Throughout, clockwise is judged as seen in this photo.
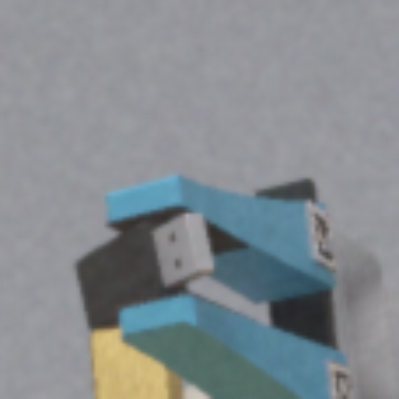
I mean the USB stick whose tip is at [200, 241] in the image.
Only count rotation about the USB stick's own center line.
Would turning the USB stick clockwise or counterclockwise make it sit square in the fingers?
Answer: clockwise
